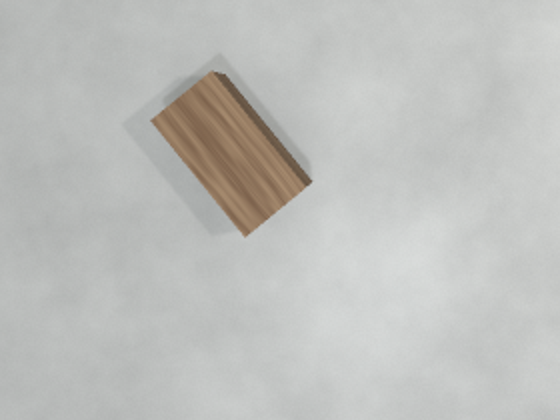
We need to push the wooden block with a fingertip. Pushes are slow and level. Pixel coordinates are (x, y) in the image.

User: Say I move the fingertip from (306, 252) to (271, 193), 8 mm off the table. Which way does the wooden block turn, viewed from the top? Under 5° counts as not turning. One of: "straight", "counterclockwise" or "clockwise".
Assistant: straight
